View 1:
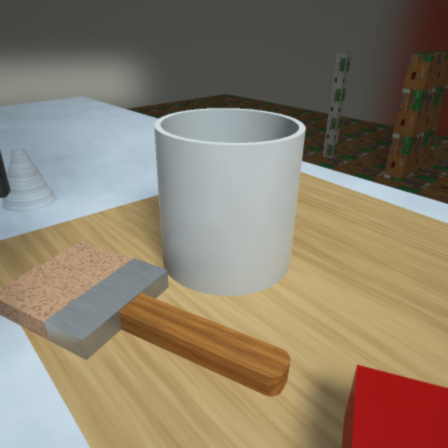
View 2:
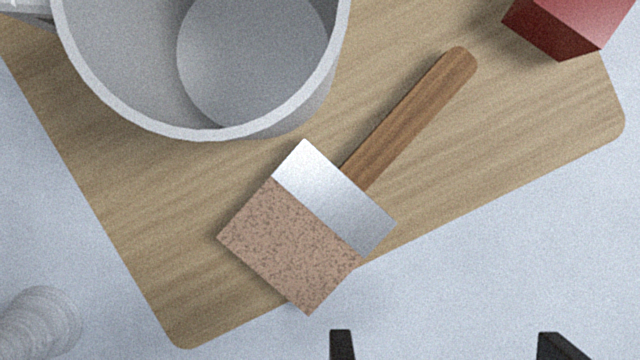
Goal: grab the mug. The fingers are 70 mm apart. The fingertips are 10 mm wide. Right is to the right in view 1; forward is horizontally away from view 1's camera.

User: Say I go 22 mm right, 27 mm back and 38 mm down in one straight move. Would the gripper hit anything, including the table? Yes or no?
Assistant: No
